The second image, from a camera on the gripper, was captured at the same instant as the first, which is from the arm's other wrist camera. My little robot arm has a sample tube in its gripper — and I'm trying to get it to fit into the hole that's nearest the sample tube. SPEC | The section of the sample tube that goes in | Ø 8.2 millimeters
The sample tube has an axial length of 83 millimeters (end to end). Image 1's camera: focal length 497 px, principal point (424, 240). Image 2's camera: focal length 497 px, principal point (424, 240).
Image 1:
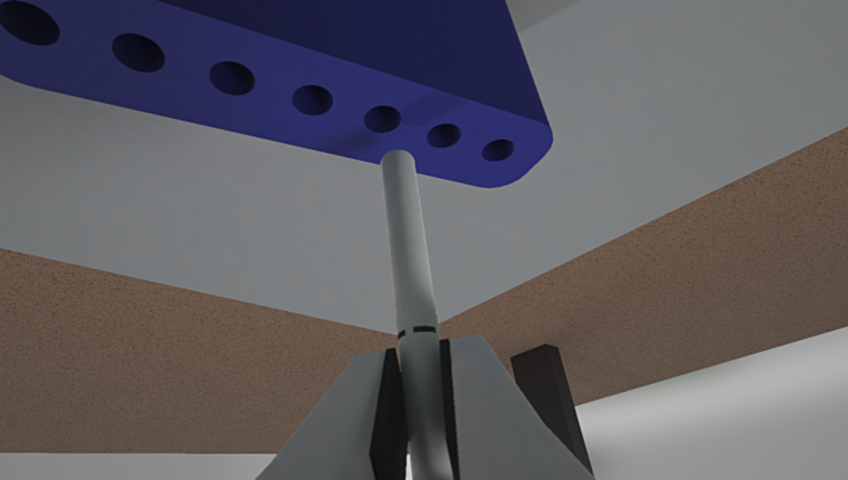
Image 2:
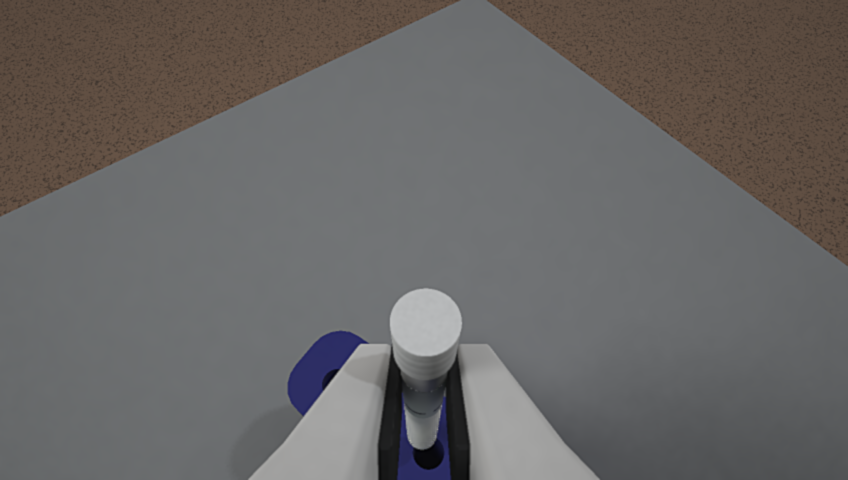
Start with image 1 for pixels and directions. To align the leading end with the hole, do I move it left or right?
Left
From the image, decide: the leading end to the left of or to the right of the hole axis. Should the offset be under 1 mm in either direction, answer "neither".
Right
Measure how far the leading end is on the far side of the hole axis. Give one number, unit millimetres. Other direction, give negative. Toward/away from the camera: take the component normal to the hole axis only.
3.0
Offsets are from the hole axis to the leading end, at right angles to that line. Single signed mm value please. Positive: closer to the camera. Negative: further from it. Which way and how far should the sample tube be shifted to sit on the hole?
3.0
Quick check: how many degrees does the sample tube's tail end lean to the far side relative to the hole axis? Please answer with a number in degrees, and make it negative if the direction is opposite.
0.1
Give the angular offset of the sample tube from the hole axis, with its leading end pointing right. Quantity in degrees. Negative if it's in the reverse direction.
0.5
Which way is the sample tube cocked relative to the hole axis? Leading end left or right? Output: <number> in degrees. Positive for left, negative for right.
-0.5
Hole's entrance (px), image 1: (382, 119)
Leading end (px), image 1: (396, 159)
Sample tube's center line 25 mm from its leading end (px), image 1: (407, 248)
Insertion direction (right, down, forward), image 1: [-0.13, -0.85, 0.51]
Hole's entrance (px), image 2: (428, 452)
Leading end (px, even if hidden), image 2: (422, 434)
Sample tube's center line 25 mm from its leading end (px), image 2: (422, 414)
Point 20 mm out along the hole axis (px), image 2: (429, 440)
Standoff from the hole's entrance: 10.9 mm
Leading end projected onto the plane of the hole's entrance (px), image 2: (422, 440)
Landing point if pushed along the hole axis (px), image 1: (392, 126)
